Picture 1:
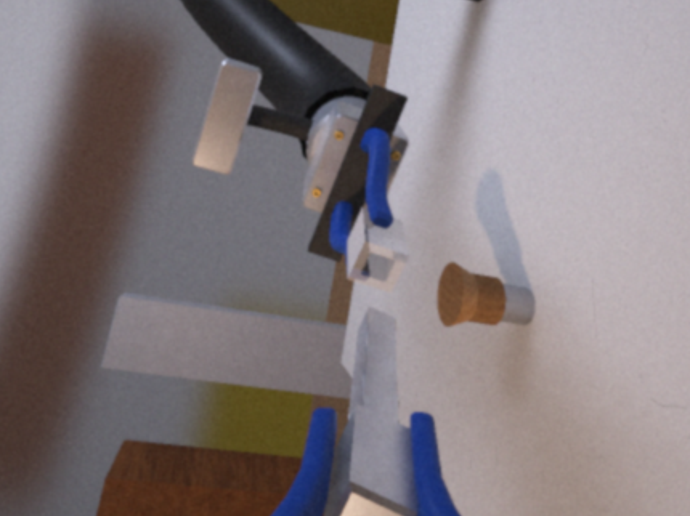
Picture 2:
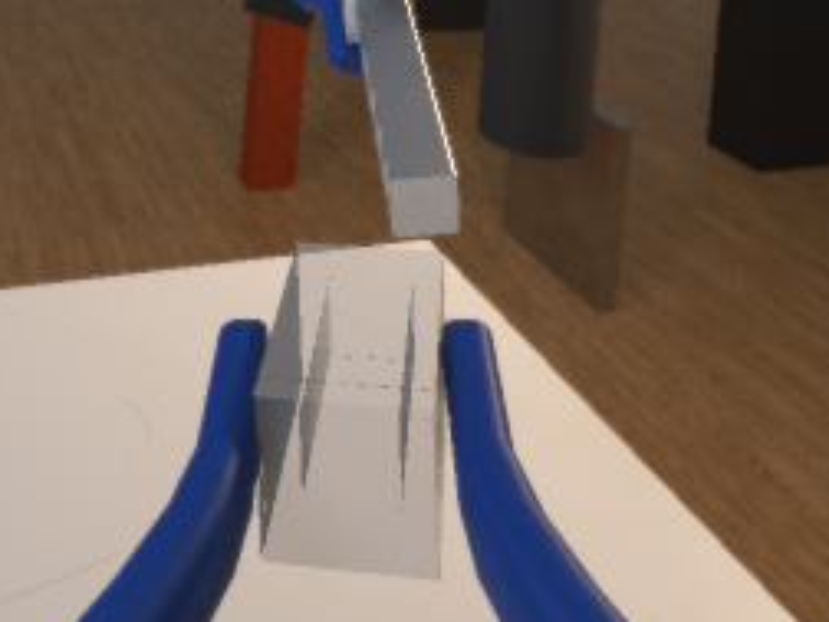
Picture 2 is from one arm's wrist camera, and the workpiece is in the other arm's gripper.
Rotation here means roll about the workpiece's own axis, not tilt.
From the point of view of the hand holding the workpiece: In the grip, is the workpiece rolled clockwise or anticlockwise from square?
clockwise
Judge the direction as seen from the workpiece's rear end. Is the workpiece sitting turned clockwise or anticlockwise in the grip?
clockwise
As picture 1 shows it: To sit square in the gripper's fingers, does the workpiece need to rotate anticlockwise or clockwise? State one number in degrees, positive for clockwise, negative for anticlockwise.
-24
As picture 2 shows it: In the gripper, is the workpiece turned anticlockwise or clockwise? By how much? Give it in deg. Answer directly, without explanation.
24° anticlockwise
